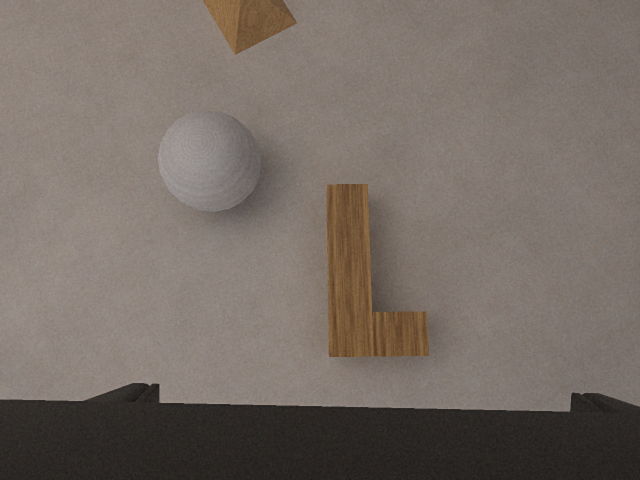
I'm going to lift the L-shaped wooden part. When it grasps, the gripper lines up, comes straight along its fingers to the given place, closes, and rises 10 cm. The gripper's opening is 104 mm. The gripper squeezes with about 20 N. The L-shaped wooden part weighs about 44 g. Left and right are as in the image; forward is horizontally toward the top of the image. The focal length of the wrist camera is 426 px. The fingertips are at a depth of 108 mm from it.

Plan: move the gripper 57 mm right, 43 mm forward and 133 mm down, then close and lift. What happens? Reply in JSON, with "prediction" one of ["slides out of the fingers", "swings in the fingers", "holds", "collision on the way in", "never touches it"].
{"prediction": "collision on the way in"}
